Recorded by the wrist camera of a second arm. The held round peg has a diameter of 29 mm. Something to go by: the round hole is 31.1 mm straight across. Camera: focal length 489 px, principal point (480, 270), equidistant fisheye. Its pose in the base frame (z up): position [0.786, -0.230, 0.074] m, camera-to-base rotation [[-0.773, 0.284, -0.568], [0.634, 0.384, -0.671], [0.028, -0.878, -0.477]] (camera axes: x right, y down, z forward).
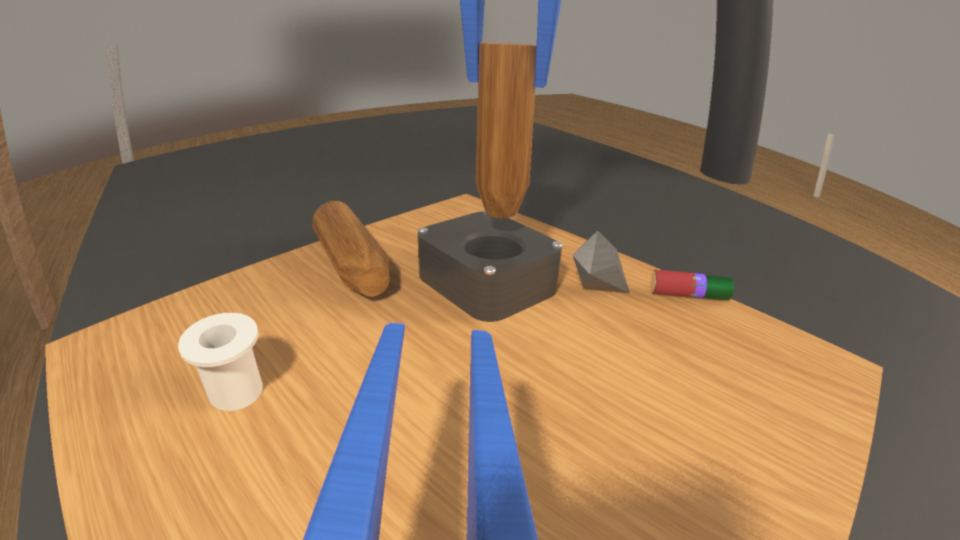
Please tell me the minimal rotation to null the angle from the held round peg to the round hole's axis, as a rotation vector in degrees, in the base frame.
[0, 0, 0]
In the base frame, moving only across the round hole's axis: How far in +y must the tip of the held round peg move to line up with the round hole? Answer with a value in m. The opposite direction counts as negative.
0.0079
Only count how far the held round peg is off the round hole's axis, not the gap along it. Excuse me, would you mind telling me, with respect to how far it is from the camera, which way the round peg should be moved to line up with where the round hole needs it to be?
Nearer the camera
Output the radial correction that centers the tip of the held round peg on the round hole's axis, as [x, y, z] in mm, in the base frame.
[11.6, 7.9, 0.0]
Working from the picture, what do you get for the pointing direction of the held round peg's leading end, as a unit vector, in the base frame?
[0.00, 0.00, -1.00]
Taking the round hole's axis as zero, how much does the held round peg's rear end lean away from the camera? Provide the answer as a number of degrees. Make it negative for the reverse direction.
0
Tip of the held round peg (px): (501, 212)
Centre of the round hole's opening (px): (493, 244)
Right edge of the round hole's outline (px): (522, 245)
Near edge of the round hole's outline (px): (492, 257)
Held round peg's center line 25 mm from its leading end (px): (503, 169)
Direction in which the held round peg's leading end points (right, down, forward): [-0.03, 0.88, 0.48]
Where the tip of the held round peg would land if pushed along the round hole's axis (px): (499, 234)
